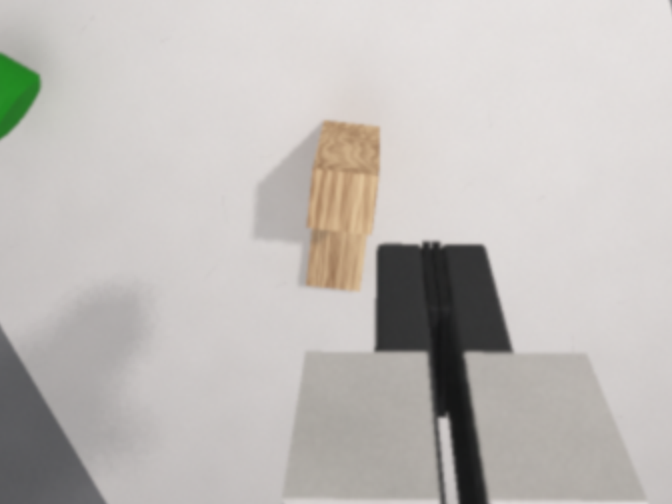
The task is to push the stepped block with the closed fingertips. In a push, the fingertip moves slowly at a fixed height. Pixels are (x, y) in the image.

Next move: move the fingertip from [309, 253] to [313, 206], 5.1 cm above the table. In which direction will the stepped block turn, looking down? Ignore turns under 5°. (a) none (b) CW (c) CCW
b
